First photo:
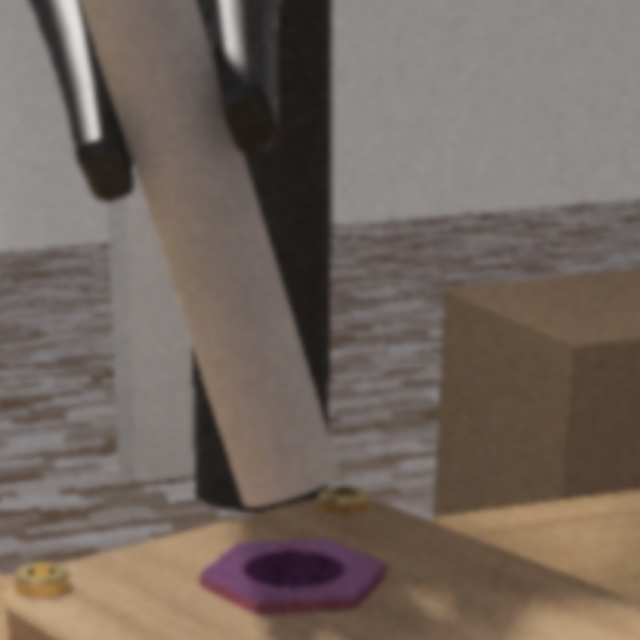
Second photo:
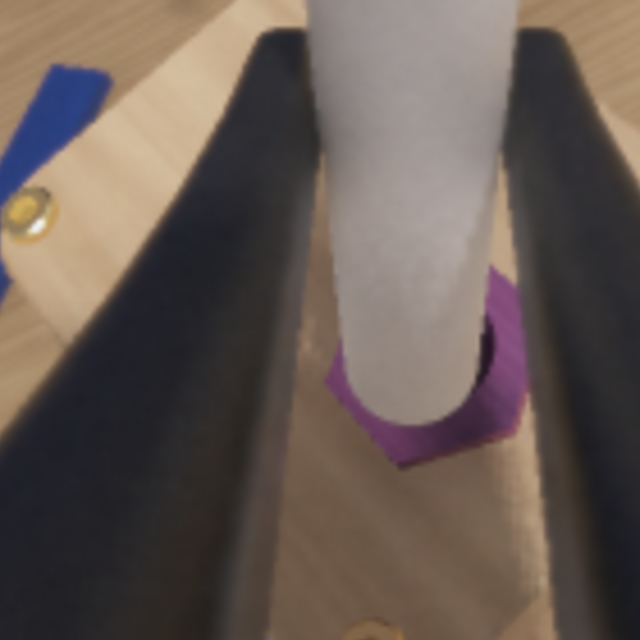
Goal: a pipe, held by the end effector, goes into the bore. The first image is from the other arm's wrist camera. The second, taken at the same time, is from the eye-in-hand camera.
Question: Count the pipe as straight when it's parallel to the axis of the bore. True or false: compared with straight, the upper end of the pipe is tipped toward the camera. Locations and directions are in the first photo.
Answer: False
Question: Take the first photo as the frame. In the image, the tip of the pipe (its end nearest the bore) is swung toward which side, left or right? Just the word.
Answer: right
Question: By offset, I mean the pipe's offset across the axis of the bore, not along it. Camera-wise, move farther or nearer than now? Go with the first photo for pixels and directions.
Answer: Nearer
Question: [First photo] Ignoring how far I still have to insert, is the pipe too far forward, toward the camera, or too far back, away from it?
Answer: It's too far back.
